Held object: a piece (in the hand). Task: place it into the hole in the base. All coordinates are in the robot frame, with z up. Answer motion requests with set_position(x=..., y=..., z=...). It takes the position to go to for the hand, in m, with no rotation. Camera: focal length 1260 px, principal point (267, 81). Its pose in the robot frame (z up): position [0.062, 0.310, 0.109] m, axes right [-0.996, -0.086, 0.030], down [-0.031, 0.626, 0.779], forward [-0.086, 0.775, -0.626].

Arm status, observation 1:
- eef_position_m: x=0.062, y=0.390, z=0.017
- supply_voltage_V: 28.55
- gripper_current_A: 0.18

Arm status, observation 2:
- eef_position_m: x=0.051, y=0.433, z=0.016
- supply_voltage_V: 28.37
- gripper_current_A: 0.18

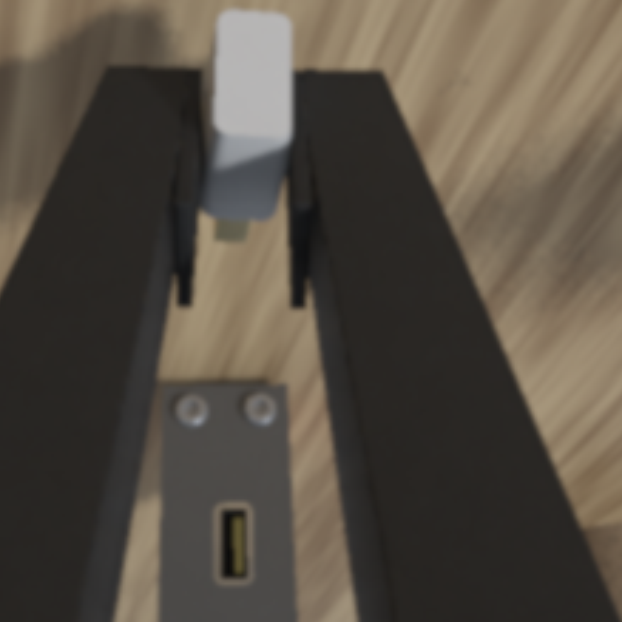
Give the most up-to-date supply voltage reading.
28.37 V
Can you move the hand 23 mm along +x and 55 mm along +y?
set_position(x=0.074, y=0.488, z=0.016)
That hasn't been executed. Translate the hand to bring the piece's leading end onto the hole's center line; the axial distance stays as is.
set_position(x=0.051, y=0.433, z=0.031)
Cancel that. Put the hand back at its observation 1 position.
set_position(x=0.062, y=0.390, z=0.017)
